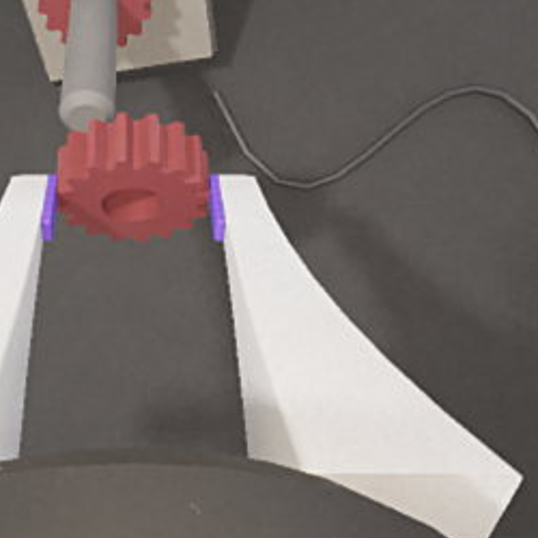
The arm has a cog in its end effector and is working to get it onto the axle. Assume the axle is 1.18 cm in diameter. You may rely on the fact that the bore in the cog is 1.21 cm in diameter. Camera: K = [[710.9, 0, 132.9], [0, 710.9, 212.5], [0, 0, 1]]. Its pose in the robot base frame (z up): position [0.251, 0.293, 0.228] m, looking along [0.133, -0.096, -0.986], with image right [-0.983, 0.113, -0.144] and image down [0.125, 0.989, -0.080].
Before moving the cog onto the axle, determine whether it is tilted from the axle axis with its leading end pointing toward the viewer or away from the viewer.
Toward
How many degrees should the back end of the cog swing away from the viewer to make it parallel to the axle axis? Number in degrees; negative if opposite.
-12
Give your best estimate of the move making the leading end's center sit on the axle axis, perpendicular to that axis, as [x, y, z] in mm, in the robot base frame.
[9.3, -1.5, 1.9]
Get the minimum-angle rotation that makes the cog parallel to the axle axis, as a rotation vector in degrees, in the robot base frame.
[12, -1, 2]
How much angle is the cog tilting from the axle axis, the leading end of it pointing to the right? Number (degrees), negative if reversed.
-1
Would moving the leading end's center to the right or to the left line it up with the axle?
Left
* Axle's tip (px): (86, 119)
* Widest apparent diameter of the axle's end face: 37 px
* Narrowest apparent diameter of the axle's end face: 29 px
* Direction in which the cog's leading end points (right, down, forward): [0.00, -0.86, 0.51]
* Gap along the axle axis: 0.0118 m
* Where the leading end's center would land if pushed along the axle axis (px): (132, 121)
